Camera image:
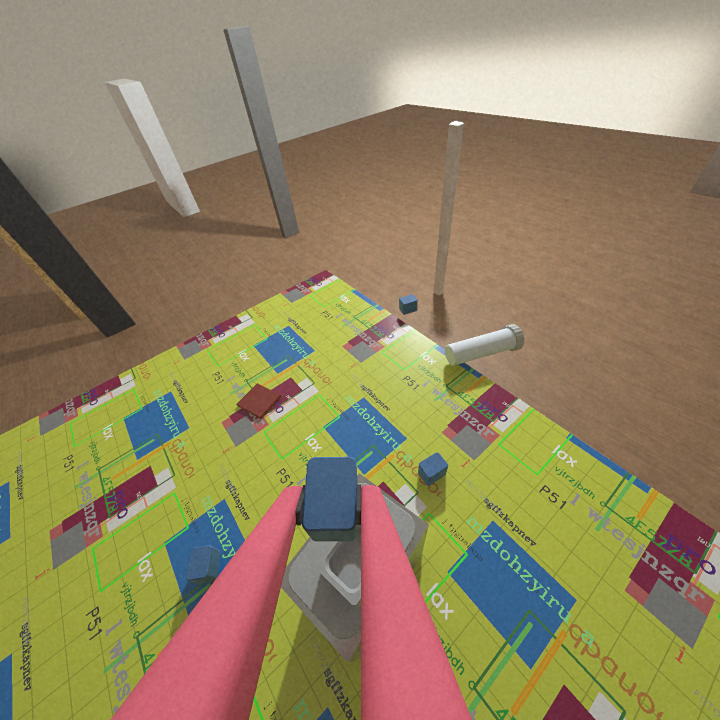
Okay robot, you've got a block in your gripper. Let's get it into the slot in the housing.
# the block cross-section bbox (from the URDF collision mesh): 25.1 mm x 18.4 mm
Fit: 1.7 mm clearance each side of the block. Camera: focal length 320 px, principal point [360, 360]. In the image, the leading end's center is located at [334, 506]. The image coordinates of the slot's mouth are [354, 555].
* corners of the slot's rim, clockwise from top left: [355, 523], [383, 546], [353, 592], [325, 564]
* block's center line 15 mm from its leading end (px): [331, 496]
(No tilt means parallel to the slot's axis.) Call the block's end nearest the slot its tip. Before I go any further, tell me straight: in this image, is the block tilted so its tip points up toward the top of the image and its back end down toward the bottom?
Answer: Yes
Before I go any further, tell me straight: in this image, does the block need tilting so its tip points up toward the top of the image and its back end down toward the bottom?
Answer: No
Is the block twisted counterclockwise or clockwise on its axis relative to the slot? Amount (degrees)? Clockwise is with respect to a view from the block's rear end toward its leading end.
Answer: counterclockwise, 38°
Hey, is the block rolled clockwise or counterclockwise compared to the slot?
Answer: counterclockwise
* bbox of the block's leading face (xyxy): [311, 476, 356, 540]
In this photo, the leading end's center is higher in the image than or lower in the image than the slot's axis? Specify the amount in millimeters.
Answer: higher, 1.6 mm
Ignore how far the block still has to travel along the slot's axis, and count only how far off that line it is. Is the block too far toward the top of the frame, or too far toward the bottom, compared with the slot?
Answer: Too far toward the top
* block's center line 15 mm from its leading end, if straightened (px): [328, 493]
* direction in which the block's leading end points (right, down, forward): [0.01, 0.61, 0.79]
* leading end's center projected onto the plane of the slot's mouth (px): [356, 552]
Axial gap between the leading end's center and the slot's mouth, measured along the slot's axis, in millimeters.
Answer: Unclear from nearly end-on: roughly 72 to 96 mm. A look from the side would help.
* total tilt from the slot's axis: 6°
